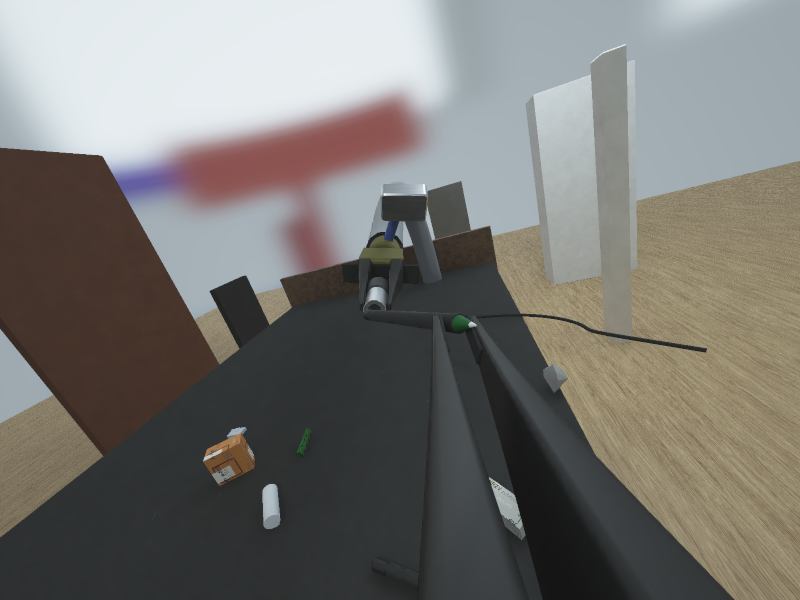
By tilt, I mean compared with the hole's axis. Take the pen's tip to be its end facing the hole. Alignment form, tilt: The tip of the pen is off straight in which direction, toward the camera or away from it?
The tip is off straight by 28° away from the camera.
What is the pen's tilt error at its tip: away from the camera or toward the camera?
The tip is off by 28° away from the camera.
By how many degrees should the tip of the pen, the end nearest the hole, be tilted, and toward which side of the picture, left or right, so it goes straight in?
19° to the right
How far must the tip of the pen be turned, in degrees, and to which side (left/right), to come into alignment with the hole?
19 degrees, right
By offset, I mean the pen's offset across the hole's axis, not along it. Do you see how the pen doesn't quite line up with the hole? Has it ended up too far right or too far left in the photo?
It's ended up too far left.
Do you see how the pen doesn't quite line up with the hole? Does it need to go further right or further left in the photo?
It needs to go further right.
